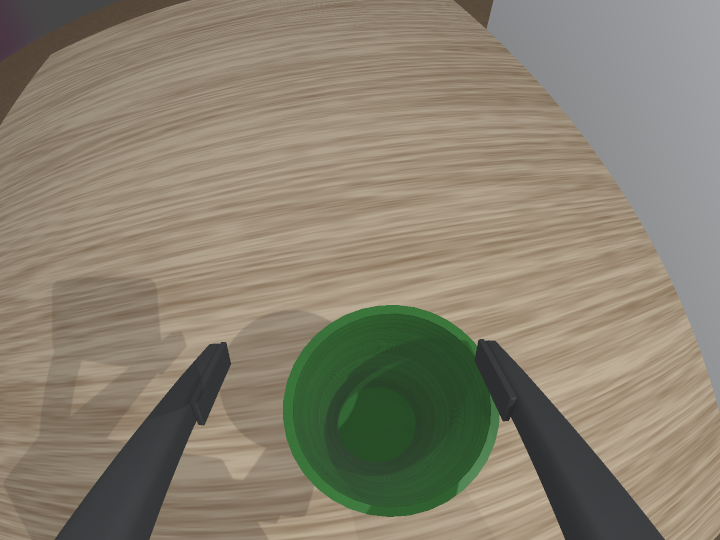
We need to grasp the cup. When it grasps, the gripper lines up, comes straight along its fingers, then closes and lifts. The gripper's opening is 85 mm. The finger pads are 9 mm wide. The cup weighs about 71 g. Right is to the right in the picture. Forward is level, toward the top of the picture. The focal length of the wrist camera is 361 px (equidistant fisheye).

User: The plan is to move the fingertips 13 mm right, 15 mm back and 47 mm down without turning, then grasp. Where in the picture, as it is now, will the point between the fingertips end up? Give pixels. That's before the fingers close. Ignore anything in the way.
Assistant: [381, 411]

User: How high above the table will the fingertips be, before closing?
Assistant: 64 mm

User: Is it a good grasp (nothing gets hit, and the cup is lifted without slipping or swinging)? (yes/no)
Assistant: yes
